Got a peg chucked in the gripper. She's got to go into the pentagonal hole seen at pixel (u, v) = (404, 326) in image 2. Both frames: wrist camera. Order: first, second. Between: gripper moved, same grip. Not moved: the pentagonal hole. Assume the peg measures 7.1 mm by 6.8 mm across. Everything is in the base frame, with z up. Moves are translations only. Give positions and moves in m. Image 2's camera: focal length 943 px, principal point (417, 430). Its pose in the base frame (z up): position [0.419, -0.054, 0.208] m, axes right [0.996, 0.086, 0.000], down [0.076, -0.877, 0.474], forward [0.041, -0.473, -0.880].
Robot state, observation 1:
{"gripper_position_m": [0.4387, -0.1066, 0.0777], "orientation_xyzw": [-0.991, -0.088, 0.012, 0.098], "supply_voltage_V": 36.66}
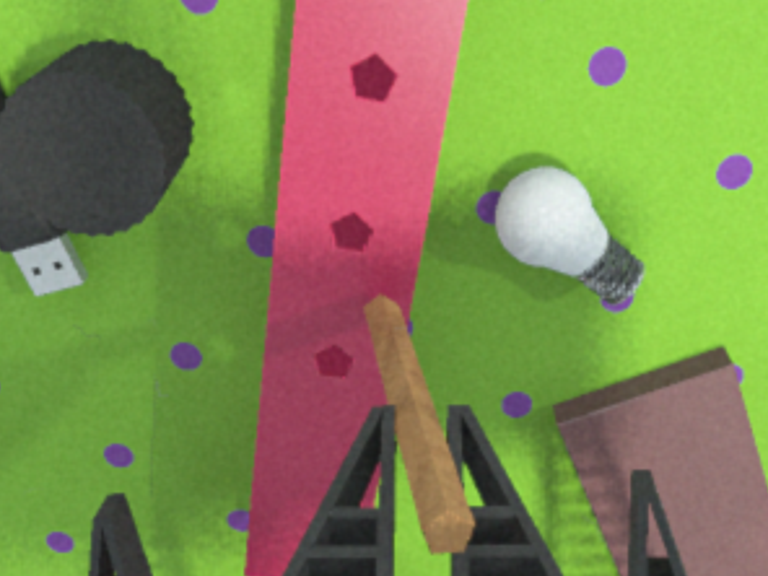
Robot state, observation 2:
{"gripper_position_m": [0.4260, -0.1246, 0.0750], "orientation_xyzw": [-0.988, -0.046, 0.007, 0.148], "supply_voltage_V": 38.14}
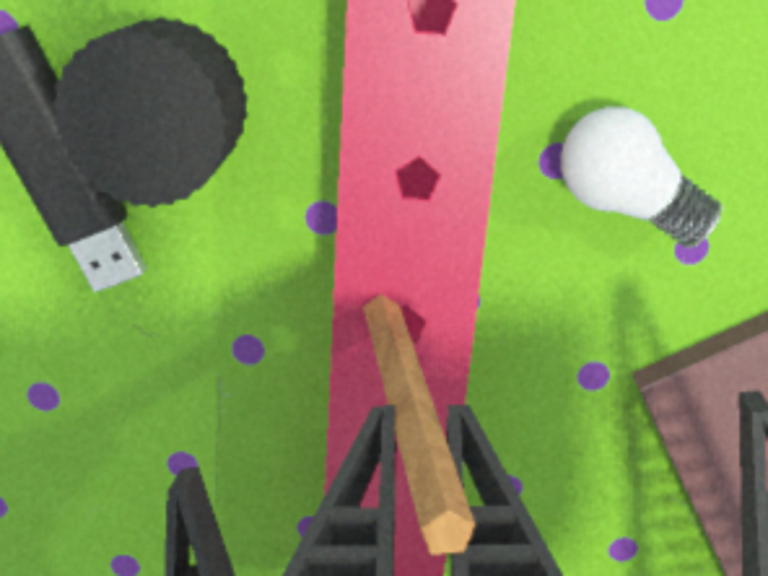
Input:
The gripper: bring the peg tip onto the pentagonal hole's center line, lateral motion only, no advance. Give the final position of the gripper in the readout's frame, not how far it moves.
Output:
[0.4310, -0.1277, 0.0750]
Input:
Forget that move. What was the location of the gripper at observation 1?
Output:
[0.4387, -0.1066, 0.0777]
